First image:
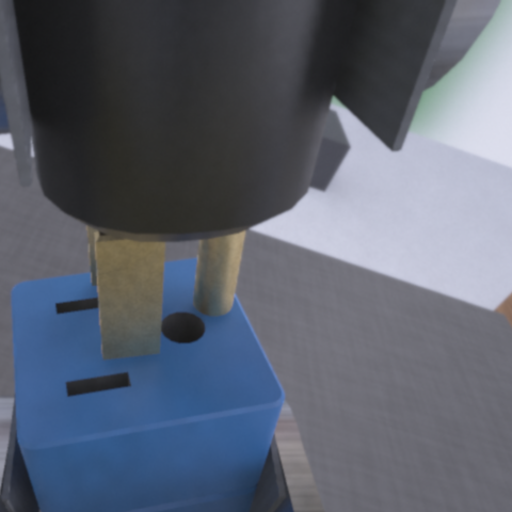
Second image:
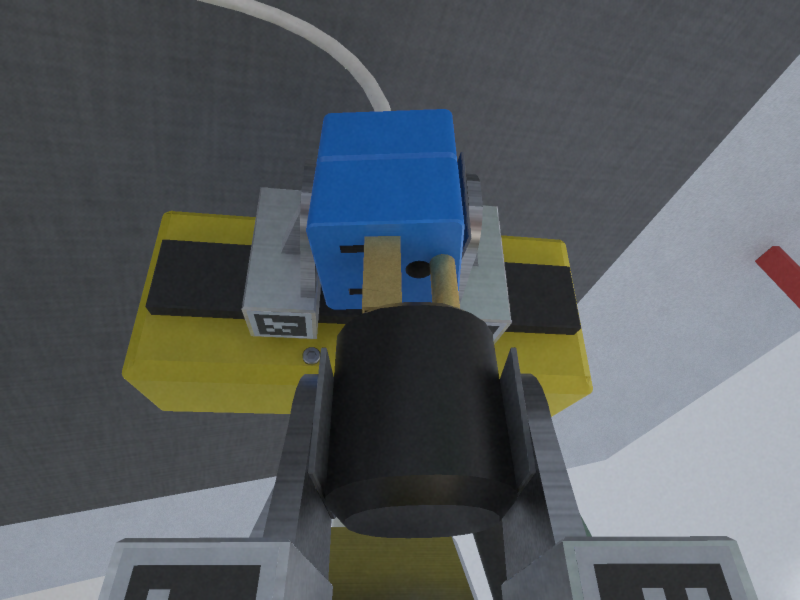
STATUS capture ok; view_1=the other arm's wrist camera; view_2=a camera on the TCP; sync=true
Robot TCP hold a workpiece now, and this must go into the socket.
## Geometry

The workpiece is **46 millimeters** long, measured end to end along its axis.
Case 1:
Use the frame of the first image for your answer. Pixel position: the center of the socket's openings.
(133, 334)

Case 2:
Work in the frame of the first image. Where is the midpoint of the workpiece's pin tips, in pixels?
(164, 310)

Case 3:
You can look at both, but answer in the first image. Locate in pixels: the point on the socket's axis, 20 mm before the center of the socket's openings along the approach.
(130, 179)

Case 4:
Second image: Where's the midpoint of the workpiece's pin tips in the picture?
(410, 261)

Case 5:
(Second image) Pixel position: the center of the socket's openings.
(388, 270)

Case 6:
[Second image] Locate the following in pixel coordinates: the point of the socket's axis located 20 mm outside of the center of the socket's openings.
(387, 360)

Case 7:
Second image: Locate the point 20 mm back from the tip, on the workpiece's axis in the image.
(414, 352)

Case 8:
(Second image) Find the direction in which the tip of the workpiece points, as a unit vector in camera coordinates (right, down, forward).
[-0.02, -0.80, 0.60]

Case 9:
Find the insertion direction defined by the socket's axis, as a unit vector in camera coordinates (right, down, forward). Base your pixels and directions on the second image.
[0.00, -0.81, 0.59]

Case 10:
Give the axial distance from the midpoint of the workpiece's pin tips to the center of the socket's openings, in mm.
0.3

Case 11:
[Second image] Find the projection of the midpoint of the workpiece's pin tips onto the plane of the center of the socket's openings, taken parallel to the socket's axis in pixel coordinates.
(410, 260)

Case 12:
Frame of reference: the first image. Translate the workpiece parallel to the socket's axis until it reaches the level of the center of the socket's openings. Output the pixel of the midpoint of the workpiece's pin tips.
(164, 312)

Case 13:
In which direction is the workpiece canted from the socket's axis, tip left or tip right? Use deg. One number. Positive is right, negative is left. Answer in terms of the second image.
-1

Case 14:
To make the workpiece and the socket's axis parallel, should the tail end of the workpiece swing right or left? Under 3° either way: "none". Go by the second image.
none

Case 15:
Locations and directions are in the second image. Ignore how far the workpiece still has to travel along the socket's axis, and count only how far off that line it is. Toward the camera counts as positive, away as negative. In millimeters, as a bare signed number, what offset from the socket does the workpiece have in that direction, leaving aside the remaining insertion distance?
3.0

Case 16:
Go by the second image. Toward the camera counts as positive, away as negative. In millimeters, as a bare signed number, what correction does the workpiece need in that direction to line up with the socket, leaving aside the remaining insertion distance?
-3.0

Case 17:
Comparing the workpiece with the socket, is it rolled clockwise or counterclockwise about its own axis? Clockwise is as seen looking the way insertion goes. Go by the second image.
Clockwise

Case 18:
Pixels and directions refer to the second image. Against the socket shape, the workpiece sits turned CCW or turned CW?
CW

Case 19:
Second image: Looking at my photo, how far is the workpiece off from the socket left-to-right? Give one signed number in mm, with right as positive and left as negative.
+4.2 mm

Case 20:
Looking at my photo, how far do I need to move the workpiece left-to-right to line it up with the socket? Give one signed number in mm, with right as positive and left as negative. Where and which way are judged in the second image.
-4.2 mm

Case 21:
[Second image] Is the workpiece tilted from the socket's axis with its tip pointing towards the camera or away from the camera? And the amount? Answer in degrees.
1° away
